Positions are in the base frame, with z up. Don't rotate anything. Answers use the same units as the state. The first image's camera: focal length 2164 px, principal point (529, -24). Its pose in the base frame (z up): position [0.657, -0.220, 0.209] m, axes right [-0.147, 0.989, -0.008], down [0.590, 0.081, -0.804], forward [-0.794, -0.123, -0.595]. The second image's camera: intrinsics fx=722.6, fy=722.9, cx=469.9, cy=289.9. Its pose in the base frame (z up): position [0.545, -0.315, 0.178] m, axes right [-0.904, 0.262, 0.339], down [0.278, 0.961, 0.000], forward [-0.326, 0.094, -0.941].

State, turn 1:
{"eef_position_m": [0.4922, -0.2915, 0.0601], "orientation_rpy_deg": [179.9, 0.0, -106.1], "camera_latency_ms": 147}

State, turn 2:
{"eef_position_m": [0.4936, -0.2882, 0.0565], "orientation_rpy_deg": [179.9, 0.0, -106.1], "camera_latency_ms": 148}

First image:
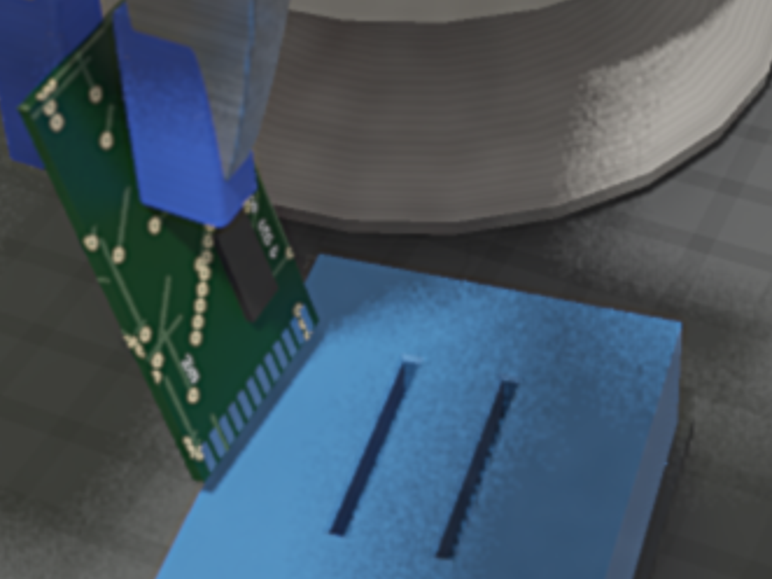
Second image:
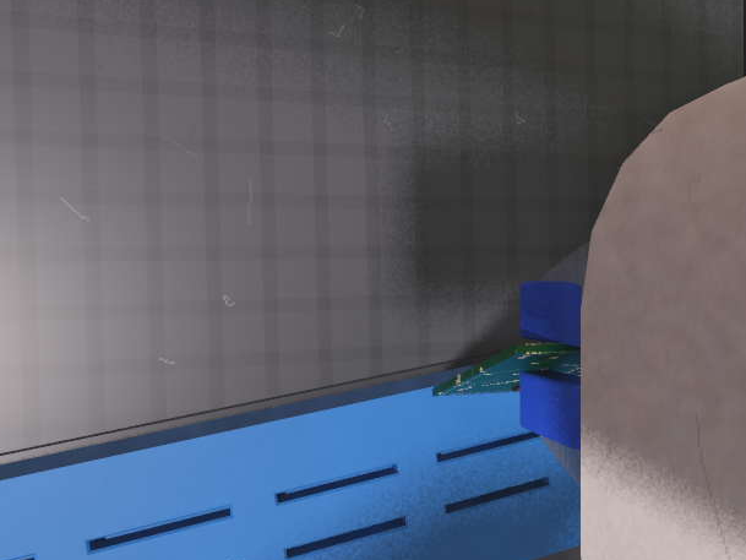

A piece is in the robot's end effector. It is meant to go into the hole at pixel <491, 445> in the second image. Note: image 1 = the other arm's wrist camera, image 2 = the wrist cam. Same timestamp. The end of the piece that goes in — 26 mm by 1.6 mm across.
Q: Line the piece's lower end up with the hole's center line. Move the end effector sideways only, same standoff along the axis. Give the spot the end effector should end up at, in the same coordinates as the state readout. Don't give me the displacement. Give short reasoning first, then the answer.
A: Now at [0.4936, -0.2882, 0.0565]
Move by [0.0014, 0.0136, 0.0000]
x: 0.4936 + 0.0014 = 0.4950
y: -0.2882 + 0.0136 = -0.2746
z: 0.0565 + 0.0000 = 0.0565
Final answer: [0.4950, -0.2746, 0.0565]
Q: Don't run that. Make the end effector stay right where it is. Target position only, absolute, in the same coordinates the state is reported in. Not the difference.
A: [0.4936, -0.2882, 0.0565]
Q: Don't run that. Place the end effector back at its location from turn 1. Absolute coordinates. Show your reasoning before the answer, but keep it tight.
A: Now at [0.4936, -0.2882, 0.0565]
Move by [-0.0014, -0.0033, 0.0036]
x: 0.4936 - 0.0014 = 0.4922
y: -0.2882 - 0.0033 = -0.2915
z: 0.0565 + 0.0036 = 0.0601
Final answer: [0.4922, -0.2915, 0.0601]
